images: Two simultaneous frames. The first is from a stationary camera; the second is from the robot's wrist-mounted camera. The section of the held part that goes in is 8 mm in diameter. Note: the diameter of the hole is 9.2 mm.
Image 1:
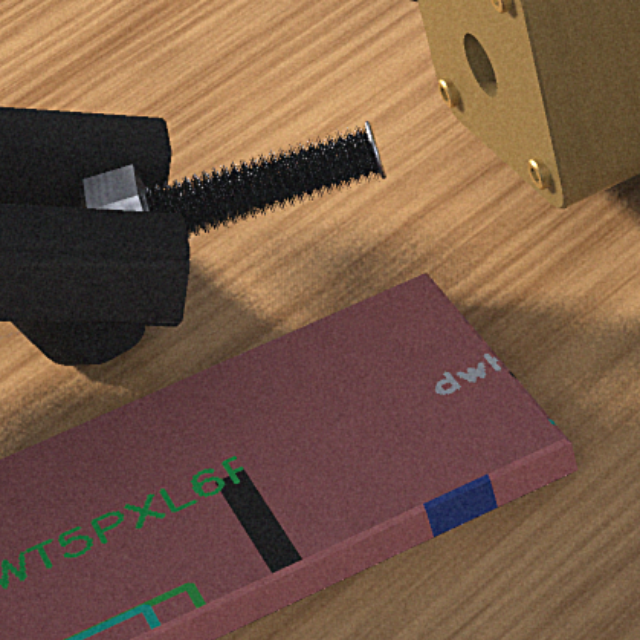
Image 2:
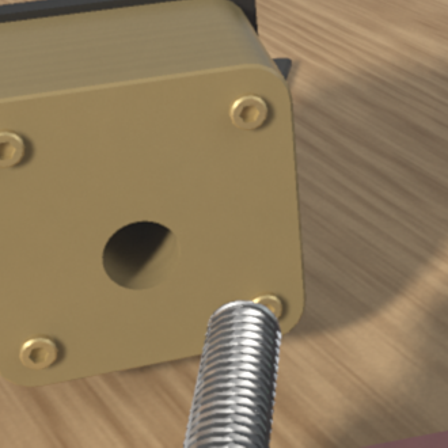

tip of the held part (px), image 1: (378, 149)
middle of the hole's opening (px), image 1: (480, 65)
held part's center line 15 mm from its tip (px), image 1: (266, 183)
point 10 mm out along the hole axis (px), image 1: (414, 95)
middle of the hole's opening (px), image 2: (141, 255)
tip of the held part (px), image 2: (244, 329)
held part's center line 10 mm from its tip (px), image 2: (235, 390)
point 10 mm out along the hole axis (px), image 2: (152, 299)
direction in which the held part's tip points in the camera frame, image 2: [0.00, -0.41, 0.91]
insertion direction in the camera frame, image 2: [-0.28, -0.36, 0.89]
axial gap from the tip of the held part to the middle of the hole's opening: 19.5 mm
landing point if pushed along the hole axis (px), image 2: (213, 242)
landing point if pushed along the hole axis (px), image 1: (509, 89)
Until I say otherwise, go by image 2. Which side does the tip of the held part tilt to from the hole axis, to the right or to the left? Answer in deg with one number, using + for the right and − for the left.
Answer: 16.4
